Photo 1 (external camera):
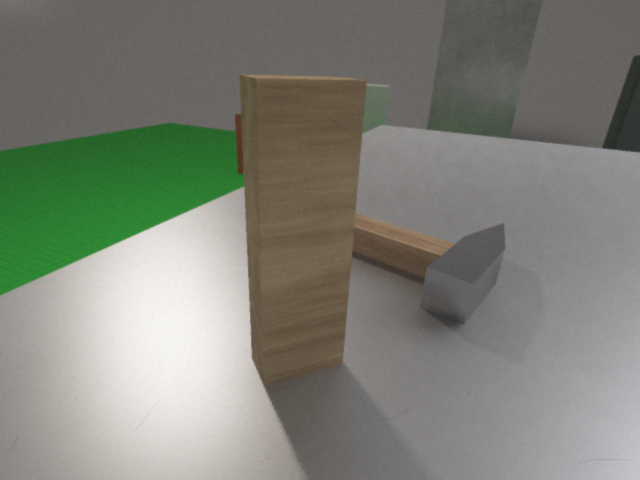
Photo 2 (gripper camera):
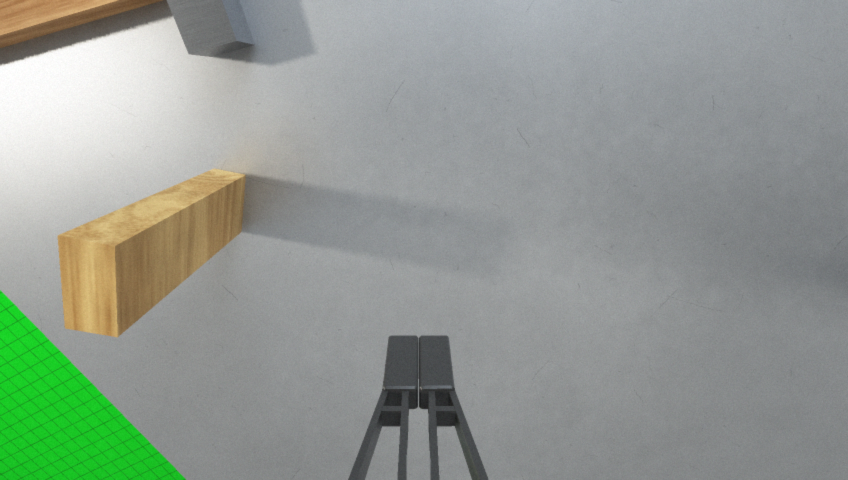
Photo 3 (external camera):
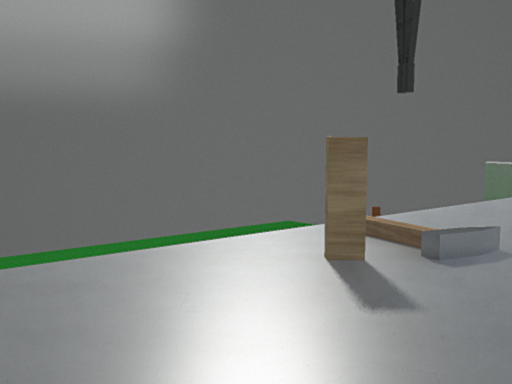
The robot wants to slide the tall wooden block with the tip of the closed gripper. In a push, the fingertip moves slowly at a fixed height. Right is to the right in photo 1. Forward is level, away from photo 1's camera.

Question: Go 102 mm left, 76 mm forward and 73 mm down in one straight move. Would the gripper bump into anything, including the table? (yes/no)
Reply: no
